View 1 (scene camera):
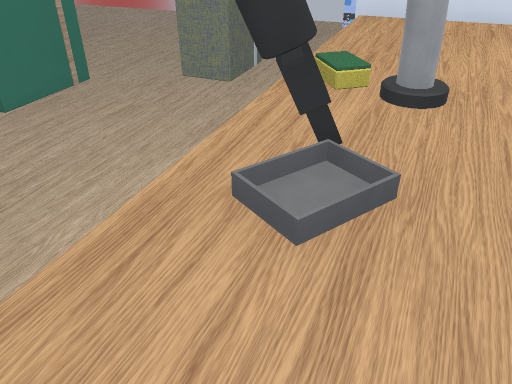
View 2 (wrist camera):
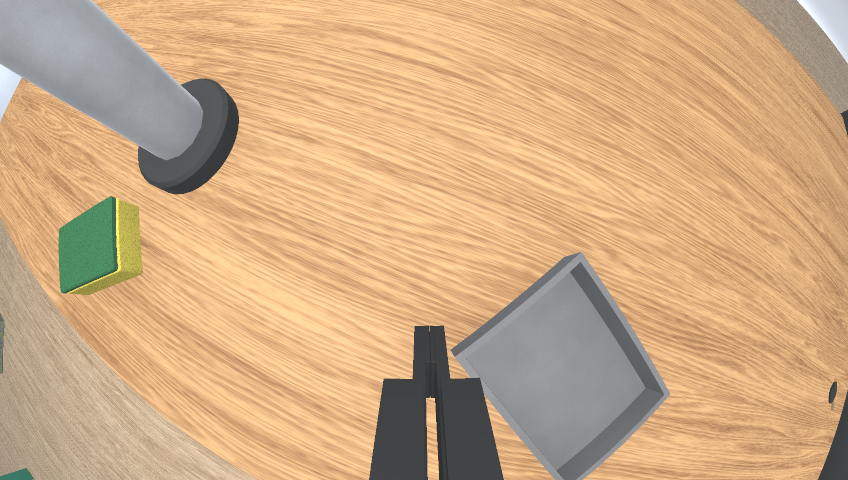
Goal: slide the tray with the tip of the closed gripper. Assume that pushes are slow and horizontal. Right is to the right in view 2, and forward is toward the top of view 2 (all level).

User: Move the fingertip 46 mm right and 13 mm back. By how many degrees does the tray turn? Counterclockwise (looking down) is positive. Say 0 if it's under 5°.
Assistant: 0
